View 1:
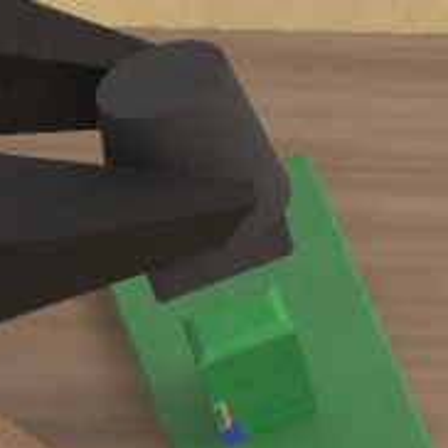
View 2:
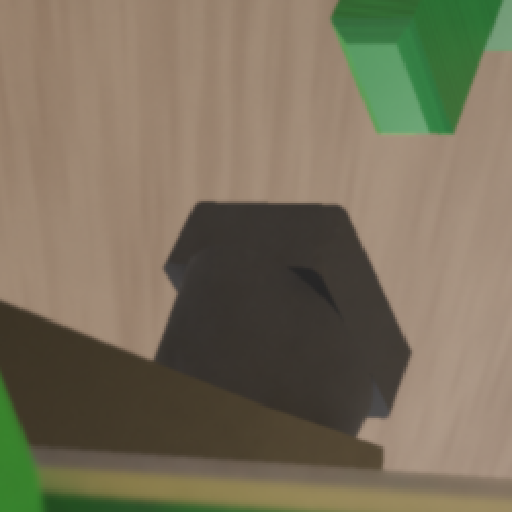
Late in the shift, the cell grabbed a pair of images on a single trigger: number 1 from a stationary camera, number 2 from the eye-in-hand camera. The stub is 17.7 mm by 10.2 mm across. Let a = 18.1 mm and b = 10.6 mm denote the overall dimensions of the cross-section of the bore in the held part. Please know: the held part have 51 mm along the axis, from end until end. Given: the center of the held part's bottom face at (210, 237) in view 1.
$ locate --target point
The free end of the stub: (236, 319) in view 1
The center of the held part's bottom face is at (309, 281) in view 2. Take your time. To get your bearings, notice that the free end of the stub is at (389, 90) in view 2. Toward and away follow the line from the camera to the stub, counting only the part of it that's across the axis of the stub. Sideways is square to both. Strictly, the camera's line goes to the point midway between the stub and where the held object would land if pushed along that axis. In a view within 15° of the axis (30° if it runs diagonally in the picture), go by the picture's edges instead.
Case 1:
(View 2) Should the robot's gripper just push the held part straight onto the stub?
Yes. It's lined up and straight, so guide it straight on.
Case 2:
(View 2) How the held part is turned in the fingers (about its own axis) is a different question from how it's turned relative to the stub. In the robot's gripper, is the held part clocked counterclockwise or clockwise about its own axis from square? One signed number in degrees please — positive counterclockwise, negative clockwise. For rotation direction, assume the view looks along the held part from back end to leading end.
0
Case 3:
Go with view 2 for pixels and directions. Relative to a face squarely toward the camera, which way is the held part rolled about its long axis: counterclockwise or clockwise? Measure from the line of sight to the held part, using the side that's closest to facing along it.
Counterclockwise
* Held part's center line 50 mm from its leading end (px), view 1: (162, 82)
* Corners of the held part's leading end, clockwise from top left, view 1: (125, 222), (262, 170), (297, 253), (158, 305)
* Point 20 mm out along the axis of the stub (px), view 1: (219, 265)
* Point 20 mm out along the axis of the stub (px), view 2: (337, 213)
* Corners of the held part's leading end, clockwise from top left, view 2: (191, 198), (344, 201), (415, 355), (278, 349)
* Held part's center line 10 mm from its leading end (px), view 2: (277, 355)
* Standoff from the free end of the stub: 30 mm
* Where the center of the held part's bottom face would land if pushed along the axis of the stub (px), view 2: (389, 90)
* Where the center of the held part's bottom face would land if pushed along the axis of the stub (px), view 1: (236, 319)
